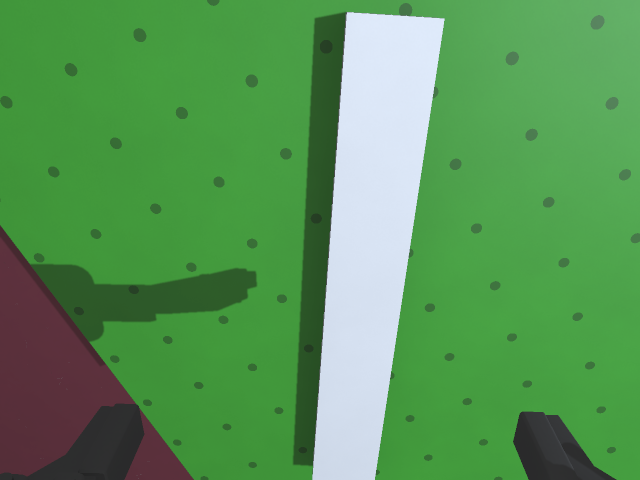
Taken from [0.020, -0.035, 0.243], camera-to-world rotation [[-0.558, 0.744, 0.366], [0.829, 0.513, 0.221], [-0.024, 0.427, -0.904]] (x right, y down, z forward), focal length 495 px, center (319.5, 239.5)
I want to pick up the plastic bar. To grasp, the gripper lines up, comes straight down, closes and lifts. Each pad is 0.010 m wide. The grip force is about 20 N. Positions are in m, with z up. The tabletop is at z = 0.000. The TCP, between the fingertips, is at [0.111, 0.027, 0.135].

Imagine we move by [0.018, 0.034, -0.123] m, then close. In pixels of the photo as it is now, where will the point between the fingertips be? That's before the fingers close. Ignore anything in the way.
[362, 298]

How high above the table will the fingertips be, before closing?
0.012 m

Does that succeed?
Yes
